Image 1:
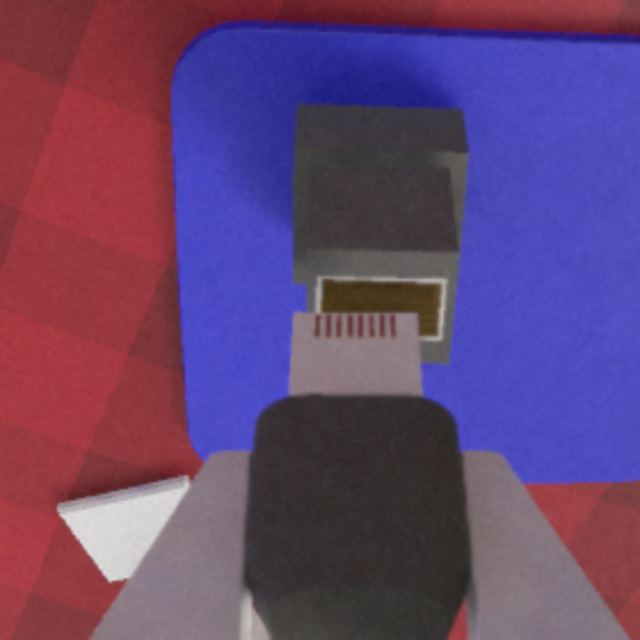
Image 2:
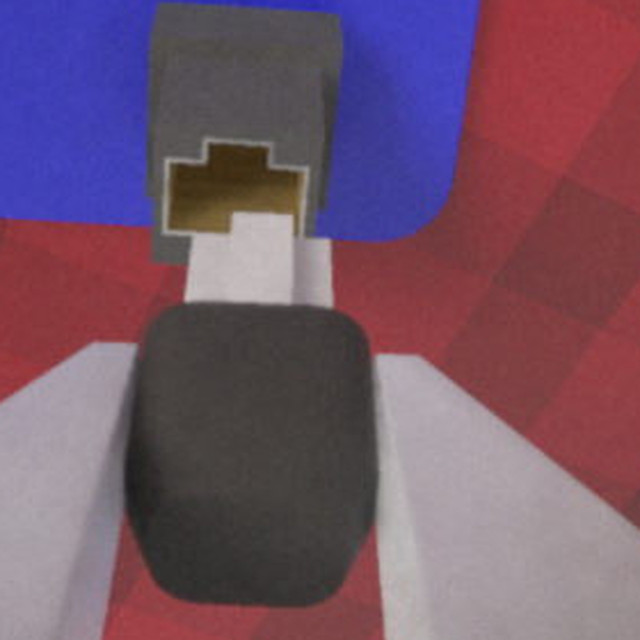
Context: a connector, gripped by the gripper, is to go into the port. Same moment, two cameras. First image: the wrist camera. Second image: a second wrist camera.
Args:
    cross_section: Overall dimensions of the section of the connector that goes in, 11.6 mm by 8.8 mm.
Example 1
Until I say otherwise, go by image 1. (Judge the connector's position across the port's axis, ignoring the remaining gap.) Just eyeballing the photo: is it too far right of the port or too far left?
It's too far left.

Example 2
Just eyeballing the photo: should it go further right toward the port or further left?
It should go further right.

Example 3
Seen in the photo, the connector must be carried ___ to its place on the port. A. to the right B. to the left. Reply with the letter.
A

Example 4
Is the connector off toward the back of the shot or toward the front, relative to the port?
Toward the front

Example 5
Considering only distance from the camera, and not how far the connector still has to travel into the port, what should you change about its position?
Move it farther from the camera
